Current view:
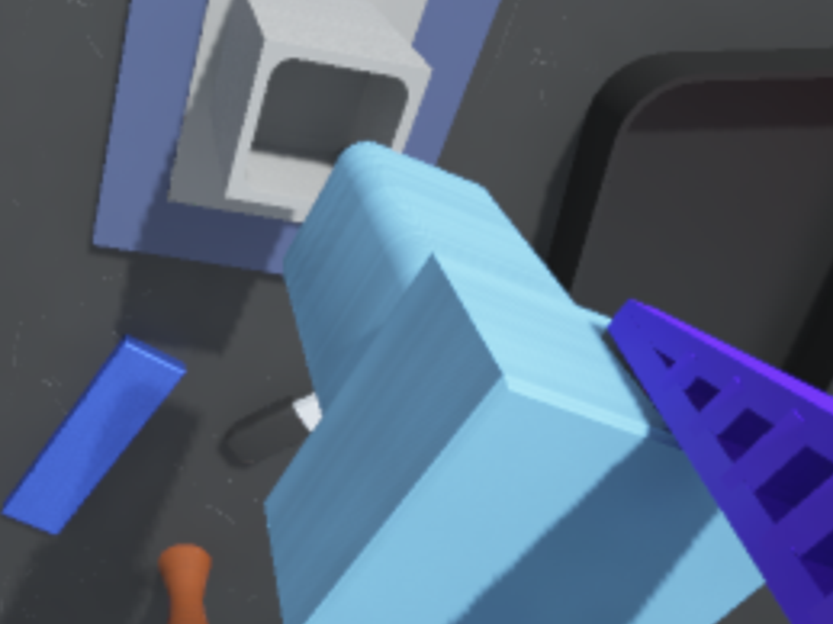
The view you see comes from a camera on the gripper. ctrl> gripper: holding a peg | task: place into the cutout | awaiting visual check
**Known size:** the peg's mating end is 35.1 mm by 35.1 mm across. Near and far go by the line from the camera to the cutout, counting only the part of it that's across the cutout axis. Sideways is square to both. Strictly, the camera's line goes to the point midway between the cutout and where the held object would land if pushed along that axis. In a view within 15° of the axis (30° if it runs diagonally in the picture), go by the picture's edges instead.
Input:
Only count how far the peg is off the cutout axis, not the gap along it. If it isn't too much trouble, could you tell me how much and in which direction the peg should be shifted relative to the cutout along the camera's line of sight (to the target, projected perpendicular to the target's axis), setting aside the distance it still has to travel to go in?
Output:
8 mm toward the camera
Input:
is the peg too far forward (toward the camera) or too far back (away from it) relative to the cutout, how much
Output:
too far back, 8 mm
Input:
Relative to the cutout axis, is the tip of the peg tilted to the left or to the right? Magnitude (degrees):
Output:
0°
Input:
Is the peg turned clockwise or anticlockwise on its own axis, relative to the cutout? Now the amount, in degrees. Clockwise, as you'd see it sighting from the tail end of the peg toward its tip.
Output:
Clockwise, 12°
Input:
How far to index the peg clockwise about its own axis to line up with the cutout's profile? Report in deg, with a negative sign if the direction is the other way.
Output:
-12
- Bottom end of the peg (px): (383, 236)
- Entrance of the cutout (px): (324, 136)
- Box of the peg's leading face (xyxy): [273, 134, 500, 324]
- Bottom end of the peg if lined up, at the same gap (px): (359, 211)
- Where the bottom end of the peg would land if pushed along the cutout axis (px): (345, 158)
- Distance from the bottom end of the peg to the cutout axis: 8 mm
